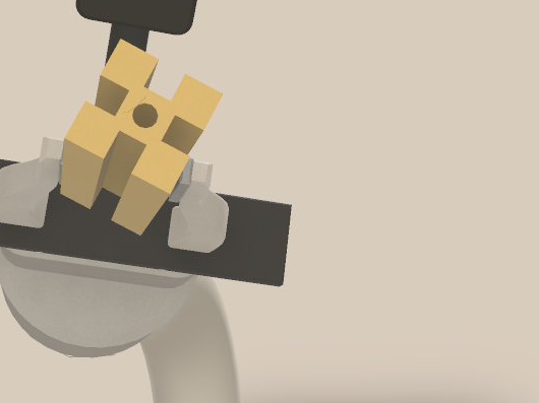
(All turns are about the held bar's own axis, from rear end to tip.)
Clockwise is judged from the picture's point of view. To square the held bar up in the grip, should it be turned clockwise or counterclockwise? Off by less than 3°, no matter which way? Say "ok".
counterclockwise
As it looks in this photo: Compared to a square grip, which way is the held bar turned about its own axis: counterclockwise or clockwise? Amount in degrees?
clockwise, 19.4°
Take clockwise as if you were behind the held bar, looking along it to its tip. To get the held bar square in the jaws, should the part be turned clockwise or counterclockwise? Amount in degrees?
clockwise, 19.4°
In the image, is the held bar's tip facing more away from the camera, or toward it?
toward
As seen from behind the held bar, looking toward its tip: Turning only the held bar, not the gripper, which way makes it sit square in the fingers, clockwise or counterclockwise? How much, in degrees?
clockwise, 19.4°
